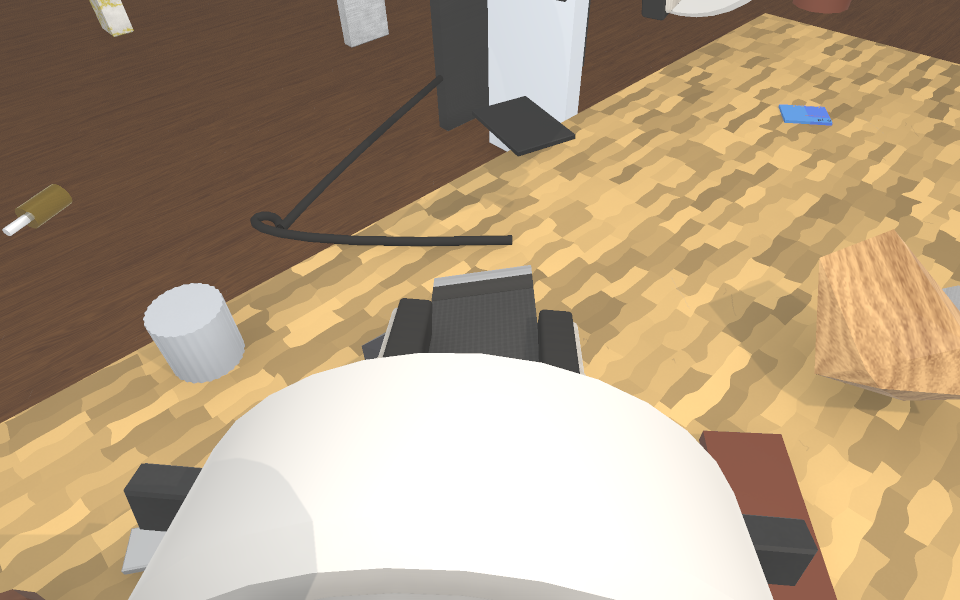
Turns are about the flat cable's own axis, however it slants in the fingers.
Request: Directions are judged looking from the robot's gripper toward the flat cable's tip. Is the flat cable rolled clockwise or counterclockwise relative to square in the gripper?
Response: Counterclockwise

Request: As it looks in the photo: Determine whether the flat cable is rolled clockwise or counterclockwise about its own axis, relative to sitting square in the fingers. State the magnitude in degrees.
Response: Counterclockwise, 13°

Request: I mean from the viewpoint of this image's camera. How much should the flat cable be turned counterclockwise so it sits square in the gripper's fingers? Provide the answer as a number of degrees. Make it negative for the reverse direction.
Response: -13
